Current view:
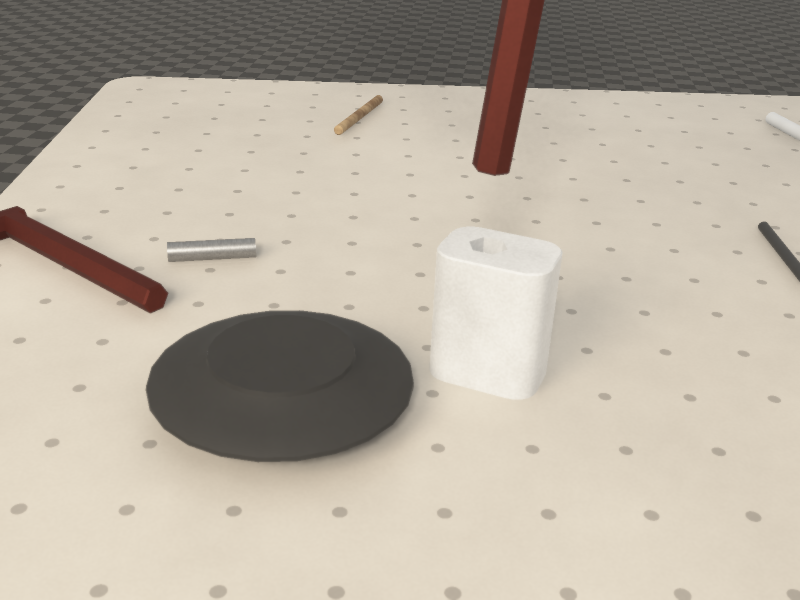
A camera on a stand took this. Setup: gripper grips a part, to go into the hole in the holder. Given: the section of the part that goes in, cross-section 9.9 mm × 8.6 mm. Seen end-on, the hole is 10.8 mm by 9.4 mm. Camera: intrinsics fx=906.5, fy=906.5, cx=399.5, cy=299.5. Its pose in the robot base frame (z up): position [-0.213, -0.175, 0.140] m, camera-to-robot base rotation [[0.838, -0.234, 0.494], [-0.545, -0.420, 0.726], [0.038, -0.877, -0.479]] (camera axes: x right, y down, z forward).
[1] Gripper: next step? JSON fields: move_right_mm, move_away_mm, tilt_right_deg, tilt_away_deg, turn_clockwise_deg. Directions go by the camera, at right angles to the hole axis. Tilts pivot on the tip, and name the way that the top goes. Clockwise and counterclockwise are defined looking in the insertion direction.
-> {"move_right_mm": 1.2, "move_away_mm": 3.4, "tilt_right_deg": -6, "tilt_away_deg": -4, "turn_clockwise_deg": 2}

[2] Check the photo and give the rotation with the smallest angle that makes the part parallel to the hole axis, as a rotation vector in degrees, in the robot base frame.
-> [-1, -7, 0]

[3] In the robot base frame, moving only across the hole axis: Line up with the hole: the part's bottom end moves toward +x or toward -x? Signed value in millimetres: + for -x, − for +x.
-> -3

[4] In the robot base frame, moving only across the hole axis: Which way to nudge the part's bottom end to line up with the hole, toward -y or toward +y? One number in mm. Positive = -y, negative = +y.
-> -2

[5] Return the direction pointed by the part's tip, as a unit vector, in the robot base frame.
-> [-0.12, 0.01, -0.99]
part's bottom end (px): (490, 170)
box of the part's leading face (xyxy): [474, 165, 505, 175]
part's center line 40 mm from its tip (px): (521, 6)
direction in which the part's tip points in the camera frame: [-0.14, 0.89, 0.42]
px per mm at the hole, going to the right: 3.8
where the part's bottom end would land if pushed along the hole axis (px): (483, 250)
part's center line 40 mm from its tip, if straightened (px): (505, 6)
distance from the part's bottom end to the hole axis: 4 mm
